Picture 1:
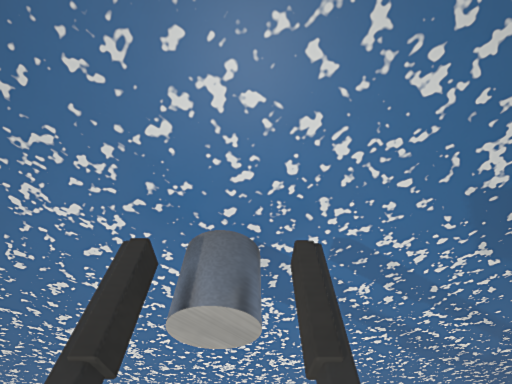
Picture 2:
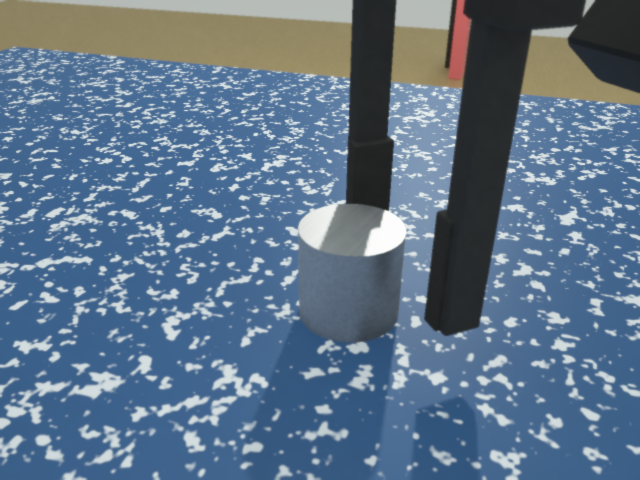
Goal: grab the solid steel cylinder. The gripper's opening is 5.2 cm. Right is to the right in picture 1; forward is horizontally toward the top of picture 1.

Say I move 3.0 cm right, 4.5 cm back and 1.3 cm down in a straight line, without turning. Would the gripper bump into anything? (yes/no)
yes
